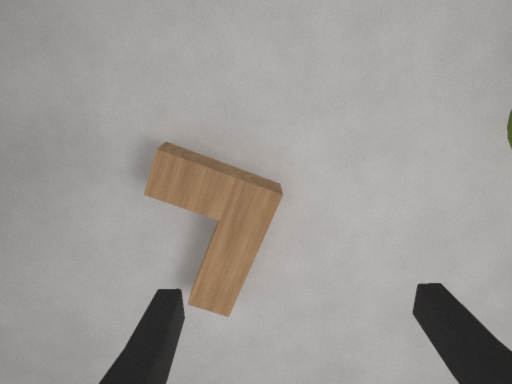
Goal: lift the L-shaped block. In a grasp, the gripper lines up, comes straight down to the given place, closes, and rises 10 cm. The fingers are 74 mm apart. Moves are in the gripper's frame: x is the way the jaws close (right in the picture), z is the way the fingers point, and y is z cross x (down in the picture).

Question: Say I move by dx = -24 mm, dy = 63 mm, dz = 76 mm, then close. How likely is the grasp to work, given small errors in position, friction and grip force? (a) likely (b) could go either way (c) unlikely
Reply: b

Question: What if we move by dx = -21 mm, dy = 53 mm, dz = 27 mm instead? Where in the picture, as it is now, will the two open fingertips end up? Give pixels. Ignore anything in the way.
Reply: [161, 361] and [324, 357]

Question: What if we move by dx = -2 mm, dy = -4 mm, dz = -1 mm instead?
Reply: [174, 296] and [410, 291]

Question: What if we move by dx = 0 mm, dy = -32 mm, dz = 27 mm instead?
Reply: [189, 182] and [393, 177]

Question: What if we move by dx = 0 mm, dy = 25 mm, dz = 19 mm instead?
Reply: [199, 322] and [383, 318]
